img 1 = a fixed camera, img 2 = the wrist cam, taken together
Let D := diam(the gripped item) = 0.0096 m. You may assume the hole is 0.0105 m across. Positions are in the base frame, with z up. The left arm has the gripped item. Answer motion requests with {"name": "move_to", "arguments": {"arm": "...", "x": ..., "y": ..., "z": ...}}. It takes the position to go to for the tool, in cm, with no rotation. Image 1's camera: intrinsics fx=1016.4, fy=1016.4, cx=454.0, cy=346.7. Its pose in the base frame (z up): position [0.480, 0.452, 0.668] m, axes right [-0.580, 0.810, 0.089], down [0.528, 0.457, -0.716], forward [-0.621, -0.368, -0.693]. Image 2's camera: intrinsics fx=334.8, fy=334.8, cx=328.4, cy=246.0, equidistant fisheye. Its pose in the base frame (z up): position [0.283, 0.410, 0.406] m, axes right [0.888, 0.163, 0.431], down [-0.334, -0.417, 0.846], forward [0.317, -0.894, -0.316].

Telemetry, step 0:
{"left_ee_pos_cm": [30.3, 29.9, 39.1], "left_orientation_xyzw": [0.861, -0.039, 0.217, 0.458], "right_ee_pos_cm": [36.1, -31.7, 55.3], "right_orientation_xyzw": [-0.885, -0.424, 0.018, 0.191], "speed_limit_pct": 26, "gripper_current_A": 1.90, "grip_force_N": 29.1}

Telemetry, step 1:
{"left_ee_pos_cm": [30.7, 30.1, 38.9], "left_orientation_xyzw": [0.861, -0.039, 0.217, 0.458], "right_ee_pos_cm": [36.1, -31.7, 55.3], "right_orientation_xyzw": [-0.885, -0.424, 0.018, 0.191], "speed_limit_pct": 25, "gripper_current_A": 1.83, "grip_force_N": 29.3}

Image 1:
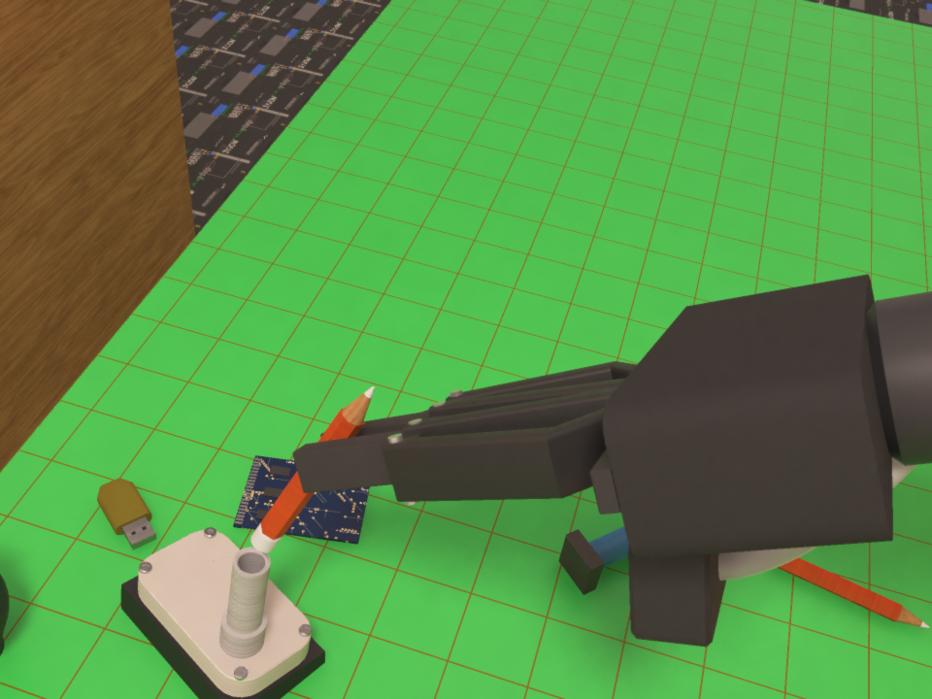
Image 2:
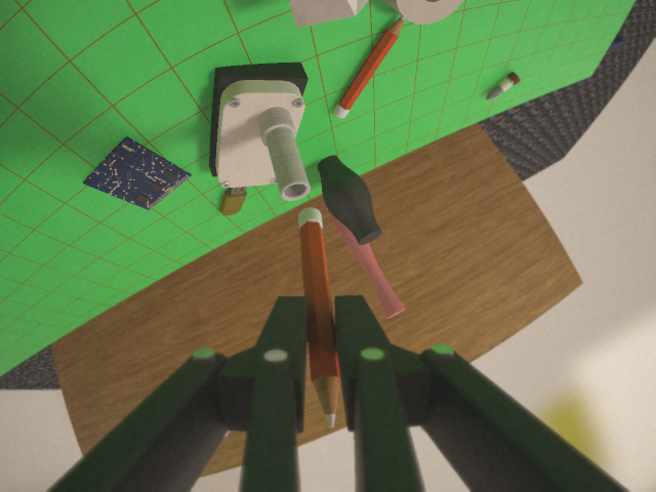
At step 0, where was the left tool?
[30.3, 29.9, 39.1]
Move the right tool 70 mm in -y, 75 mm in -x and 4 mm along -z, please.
{"name": "move_to", "arguments": {"arm": "right", "x": 28.6, "y": -38.7, "z": 54.9}}
